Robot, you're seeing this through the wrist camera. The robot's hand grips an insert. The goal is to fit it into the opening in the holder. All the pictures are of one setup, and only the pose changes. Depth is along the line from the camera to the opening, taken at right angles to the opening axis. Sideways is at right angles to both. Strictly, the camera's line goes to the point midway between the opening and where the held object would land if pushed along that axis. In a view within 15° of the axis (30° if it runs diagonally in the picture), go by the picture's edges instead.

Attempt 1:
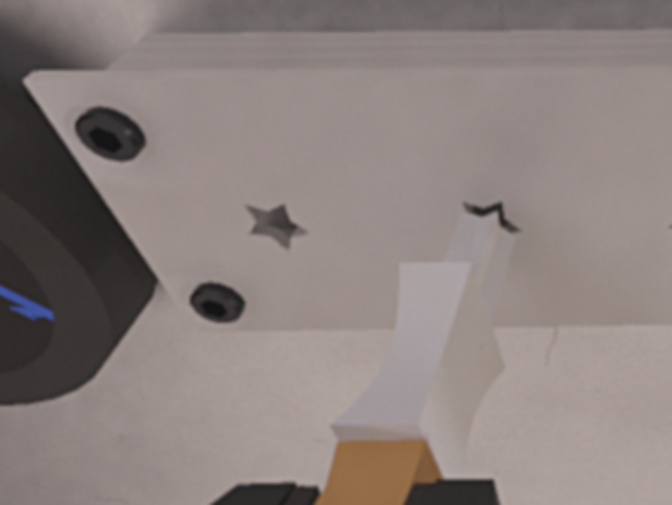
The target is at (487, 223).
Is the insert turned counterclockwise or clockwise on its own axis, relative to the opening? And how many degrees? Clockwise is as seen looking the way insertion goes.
0.0 degrees
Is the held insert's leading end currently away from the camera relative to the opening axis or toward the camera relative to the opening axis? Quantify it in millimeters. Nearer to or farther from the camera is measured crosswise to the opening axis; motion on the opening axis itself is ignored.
0.0 mm
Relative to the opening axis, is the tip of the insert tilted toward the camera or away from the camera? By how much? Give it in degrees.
0.0 degrees

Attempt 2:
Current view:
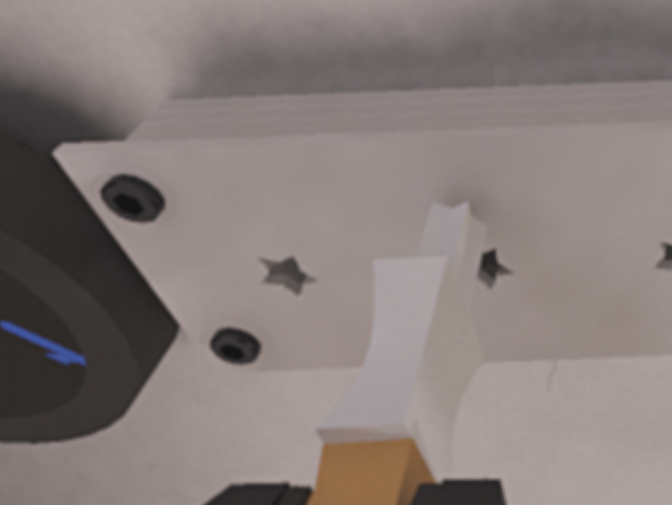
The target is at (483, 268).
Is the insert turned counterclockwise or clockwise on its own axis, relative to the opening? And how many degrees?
1.8 degrees clockwise
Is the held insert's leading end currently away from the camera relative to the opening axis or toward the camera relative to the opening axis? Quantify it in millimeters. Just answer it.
7.5 mm toward
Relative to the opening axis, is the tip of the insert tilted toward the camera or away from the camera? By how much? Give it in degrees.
0.4 degrees toward

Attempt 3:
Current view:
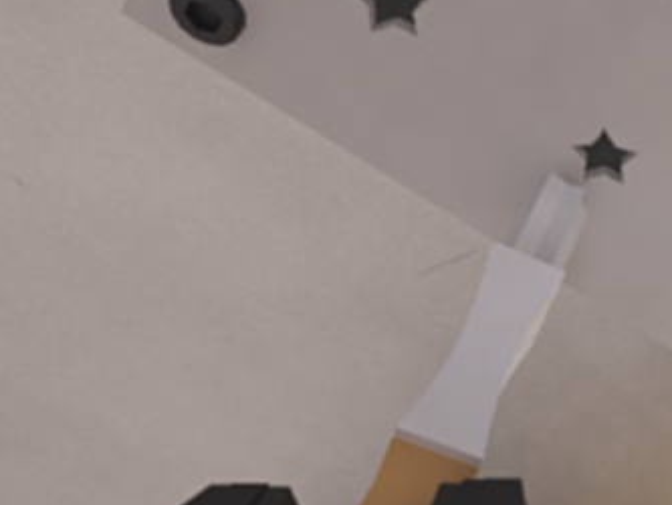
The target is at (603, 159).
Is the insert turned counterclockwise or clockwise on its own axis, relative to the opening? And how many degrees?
18.5 degrees counterclockwise
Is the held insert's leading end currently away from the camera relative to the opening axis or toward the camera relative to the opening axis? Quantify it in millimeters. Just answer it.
4.5 mm away
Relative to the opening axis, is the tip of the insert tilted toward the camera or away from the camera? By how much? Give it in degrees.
14.0 degrees toward

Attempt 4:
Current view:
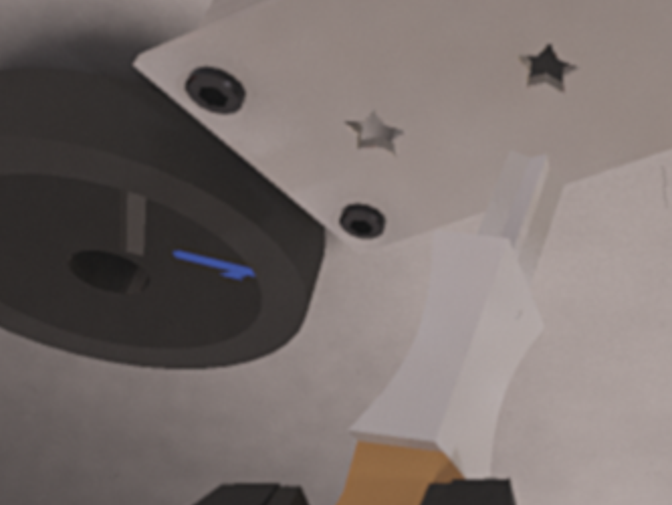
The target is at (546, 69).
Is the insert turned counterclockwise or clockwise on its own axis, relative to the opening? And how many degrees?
20.3 degrees clockwise
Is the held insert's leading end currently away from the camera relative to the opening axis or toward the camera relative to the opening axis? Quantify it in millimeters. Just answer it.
0.0 mm
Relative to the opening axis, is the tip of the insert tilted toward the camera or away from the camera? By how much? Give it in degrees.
8.0 degrees toward

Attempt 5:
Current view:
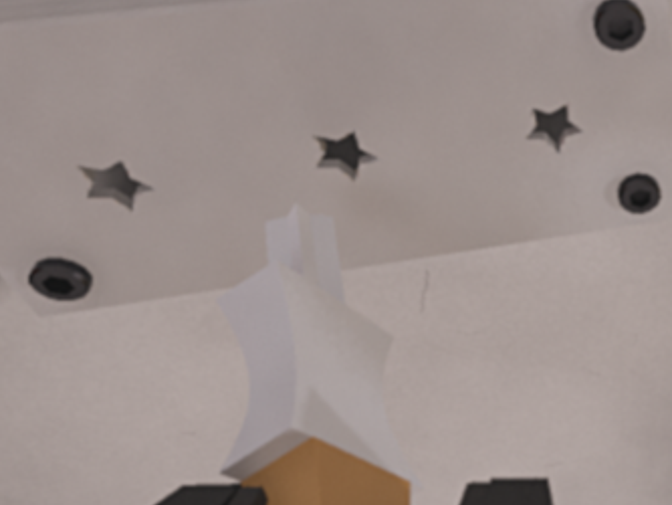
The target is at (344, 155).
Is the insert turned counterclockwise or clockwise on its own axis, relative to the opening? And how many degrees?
23.8 degrees counterclockwise
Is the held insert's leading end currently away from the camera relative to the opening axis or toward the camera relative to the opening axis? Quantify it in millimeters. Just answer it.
2.6 mm away
